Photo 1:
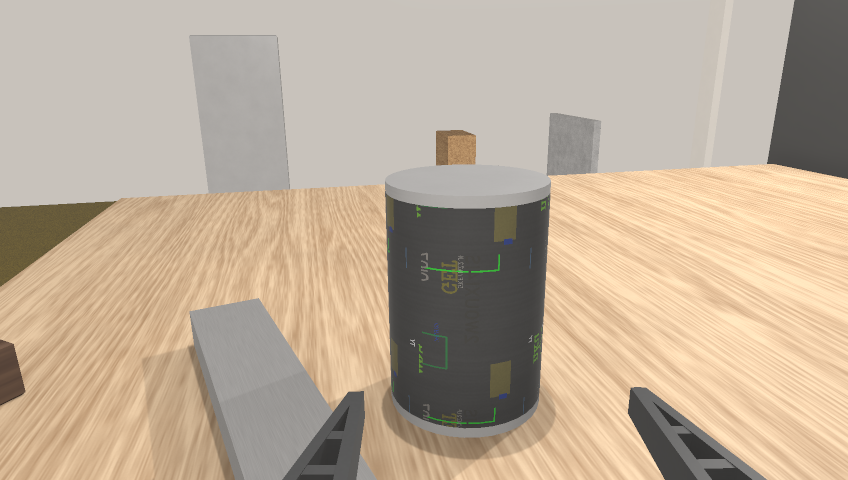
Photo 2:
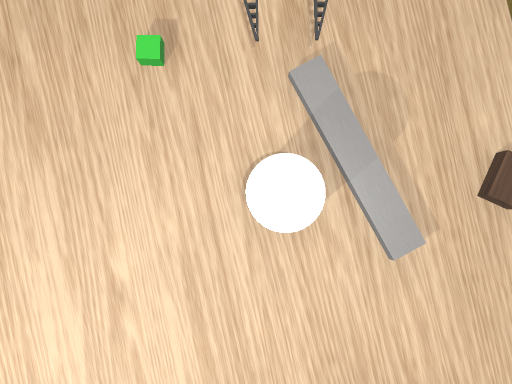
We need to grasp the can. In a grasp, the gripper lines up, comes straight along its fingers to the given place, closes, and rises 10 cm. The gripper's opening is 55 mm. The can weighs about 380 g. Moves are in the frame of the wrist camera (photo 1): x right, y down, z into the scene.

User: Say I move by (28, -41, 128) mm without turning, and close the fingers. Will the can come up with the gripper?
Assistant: No

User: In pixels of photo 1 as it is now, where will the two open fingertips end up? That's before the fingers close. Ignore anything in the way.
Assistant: (459, 225) and (586, 223)

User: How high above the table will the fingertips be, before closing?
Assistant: 92 mm

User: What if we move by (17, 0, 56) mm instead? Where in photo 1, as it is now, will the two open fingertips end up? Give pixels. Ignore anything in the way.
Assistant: (438, 351) and (617, 348)
